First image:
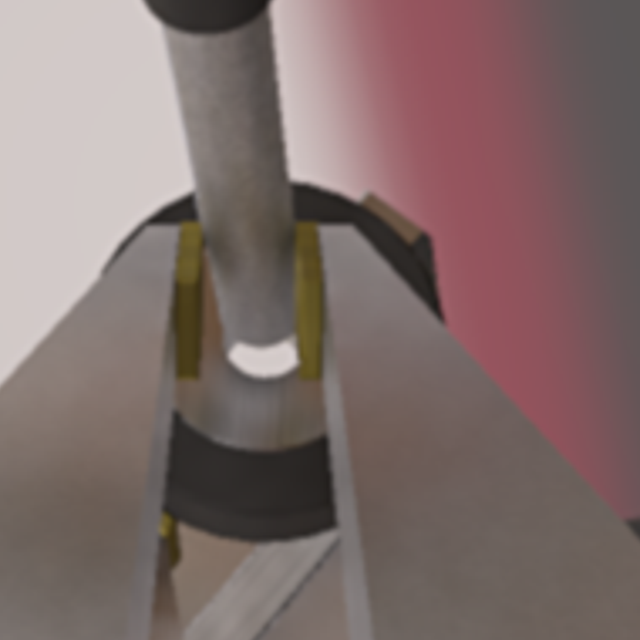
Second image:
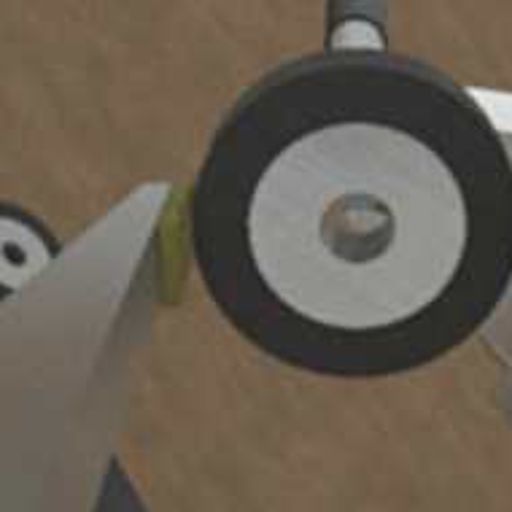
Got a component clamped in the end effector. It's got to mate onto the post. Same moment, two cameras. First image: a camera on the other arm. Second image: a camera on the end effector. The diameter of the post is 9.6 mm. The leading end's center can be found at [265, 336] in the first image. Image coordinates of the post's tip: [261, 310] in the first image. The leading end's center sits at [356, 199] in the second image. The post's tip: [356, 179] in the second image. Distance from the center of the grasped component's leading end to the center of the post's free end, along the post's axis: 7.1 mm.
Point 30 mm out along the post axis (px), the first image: [278, 414]
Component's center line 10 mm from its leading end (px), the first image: [264, 367]
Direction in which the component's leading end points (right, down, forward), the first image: [0.01, -0.45, -0.89]
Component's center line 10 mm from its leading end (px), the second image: [357, 224]
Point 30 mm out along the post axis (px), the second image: [357, 277]
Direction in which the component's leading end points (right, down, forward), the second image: [-0.03, -0.33, 0.94]
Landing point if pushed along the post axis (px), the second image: [356, 179]
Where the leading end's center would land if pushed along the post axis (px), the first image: [261, 309]
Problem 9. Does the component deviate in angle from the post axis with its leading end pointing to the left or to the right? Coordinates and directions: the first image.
Right
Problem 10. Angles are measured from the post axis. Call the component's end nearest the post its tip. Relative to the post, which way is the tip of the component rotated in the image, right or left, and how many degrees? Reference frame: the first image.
Right, 4 degrees
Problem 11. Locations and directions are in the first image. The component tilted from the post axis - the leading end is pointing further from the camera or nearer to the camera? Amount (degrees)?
4 degrees nearer
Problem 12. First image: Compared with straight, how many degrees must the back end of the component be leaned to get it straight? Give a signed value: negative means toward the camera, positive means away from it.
-4°
